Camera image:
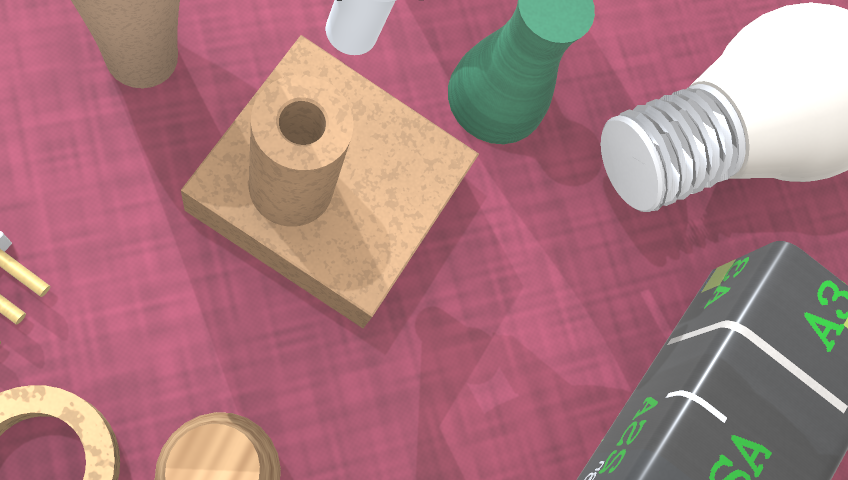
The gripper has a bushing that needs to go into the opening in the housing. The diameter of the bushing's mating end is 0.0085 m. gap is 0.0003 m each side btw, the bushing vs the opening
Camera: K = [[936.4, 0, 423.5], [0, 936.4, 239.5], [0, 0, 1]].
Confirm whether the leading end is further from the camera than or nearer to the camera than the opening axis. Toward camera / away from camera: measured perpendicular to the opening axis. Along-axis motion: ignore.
further
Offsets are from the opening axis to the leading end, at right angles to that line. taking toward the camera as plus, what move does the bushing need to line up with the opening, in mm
+4.3 mm
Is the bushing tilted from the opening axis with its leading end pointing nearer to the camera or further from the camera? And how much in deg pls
nearer, 3°
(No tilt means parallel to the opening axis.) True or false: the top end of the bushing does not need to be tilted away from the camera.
True
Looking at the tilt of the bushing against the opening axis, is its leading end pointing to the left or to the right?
left
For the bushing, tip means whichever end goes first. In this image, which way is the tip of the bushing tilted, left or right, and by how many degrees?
Left, 5 degrees
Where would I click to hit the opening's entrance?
(302, 121)
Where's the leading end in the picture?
(351, 31)
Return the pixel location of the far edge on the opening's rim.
(307, 100)
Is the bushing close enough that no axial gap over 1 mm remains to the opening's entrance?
no
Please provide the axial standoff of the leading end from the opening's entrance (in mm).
31.8 mm
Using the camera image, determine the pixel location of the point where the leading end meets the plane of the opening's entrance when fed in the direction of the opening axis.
(332, 107)
